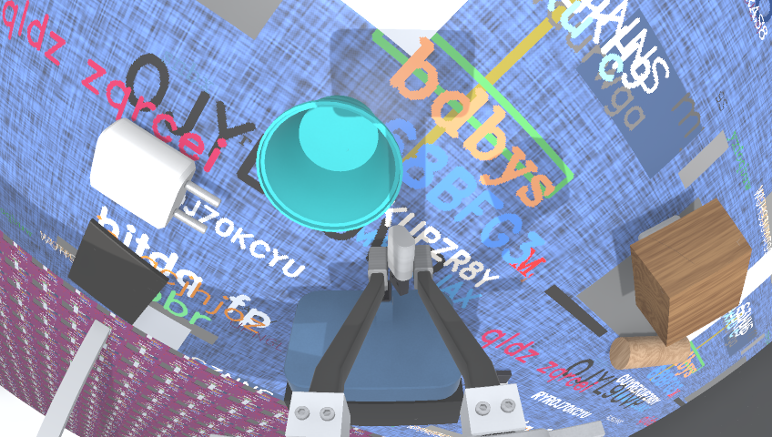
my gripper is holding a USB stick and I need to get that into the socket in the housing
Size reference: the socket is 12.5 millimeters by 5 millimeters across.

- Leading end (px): (398, 286)
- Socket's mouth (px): (384, 290)
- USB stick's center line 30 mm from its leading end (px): (401, 241)
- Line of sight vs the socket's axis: 43.4°
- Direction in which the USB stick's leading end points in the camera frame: [-0.01, 0.79, 0.62]
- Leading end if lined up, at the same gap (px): (384, 290)
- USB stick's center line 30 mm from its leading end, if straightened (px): (398, 239)
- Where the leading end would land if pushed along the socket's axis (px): (398, 287)
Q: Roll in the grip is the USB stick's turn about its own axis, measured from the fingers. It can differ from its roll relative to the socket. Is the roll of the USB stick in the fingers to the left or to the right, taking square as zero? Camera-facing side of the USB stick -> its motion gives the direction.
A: Right
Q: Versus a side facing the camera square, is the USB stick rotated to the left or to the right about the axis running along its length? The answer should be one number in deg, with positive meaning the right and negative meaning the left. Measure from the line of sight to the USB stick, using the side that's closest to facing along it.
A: 29.5
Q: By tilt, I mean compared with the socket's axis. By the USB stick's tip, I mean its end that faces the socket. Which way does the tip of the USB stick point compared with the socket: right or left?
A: Left
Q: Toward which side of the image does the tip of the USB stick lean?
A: Left
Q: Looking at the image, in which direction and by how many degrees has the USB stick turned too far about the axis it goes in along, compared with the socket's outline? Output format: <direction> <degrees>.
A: counterclockwise 25.9
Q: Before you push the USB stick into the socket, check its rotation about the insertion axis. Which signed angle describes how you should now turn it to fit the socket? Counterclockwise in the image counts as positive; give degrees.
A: -25.9°
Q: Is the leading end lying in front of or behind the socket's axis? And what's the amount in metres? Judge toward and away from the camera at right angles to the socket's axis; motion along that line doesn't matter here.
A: Behind, 0.0021 m
